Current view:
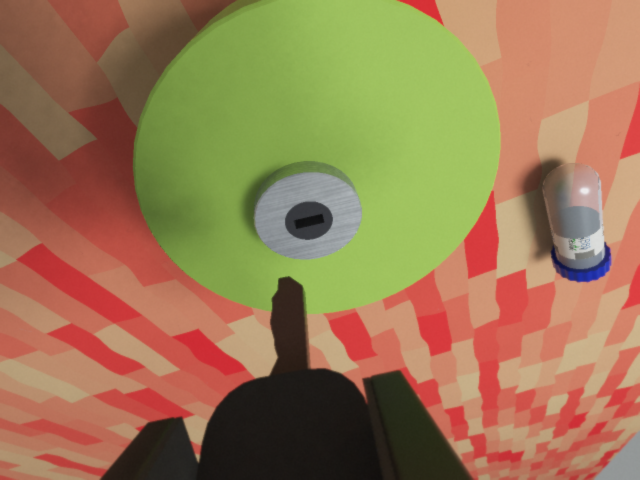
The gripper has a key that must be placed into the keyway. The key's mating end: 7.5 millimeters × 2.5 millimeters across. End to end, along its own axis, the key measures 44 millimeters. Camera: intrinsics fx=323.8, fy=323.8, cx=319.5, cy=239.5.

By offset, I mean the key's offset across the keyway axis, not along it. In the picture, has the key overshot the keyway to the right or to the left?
It has overshot to the left.

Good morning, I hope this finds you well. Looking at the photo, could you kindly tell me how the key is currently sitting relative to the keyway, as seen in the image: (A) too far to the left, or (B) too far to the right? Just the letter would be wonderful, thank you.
A

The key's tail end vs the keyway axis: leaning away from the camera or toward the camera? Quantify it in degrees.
Away, 3°

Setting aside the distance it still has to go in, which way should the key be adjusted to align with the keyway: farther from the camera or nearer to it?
Farther

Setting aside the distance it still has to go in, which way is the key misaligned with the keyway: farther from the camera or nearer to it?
Nearer

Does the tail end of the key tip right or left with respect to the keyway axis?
Left

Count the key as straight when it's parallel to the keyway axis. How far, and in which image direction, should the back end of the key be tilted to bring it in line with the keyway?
2° to the right

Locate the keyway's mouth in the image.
(309,221)

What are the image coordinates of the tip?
(285,280)

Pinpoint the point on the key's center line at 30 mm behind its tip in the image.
(288,451)

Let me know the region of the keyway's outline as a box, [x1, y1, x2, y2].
[293, 213, 324, 229]

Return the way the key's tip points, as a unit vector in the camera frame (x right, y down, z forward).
[-0.09, -0.69, 0.72]

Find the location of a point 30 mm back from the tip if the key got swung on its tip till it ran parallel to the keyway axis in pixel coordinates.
(293,447)

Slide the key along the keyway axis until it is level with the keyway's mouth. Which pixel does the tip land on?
(281,206)
